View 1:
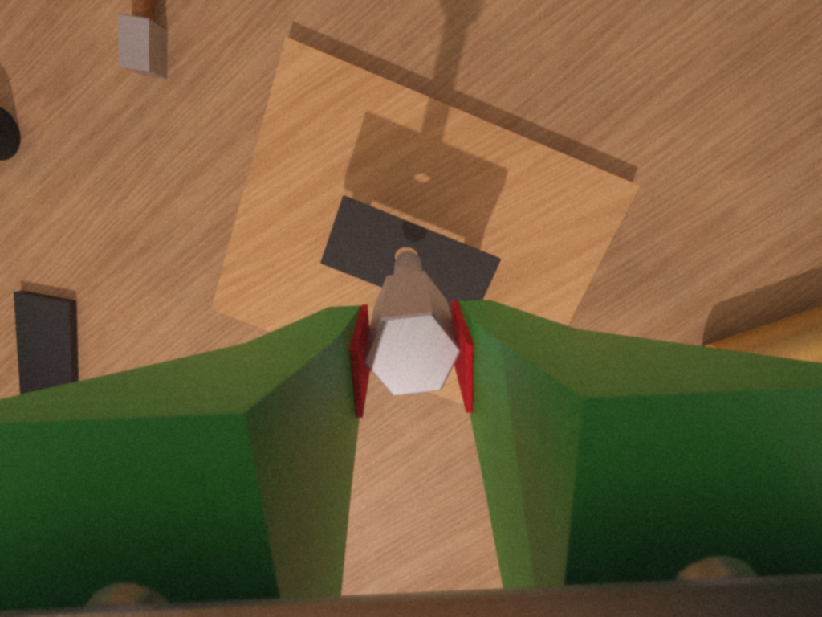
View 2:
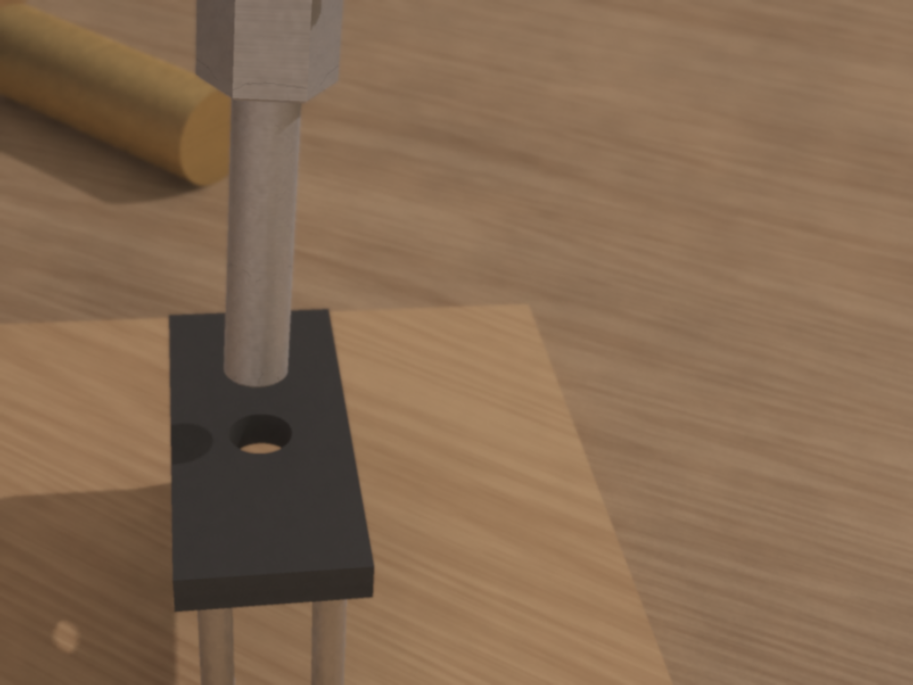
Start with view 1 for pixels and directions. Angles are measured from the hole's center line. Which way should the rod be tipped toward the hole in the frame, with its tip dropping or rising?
dropping
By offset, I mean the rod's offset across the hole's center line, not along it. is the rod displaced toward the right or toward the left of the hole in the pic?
toward the right
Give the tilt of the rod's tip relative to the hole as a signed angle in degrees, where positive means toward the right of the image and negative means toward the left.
-3°
